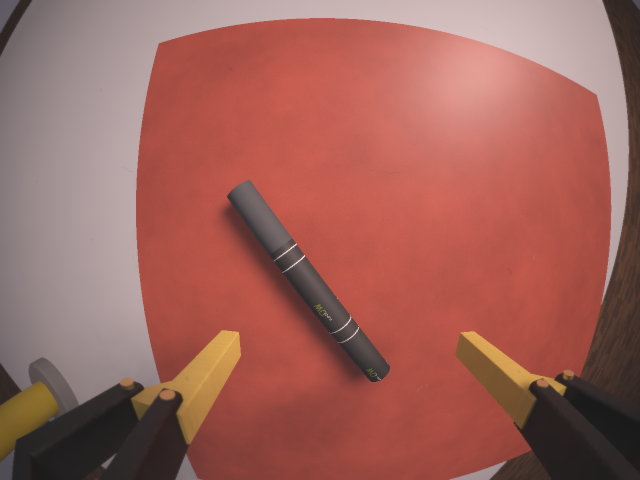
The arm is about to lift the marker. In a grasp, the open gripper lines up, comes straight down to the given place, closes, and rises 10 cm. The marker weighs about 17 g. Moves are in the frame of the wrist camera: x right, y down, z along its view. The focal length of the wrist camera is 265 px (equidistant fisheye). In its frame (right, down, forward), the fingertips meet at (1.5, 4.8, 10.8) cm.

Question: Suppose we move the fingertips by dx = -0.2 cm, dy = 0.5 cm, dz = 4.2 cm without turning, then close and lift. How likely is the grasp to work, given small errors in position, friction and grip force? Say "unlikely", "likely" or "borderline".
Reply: likely

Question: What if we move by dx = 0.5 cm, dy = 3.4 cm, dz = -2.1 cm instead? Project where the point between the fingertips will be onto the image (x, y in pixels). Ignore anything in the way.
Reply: (367, 439)

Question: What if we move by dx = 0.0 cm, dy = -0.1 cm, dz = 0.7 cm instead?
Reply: (352, 342)

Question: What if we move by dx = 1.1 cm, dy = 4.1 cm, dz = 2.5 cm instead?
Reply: (365, 395)
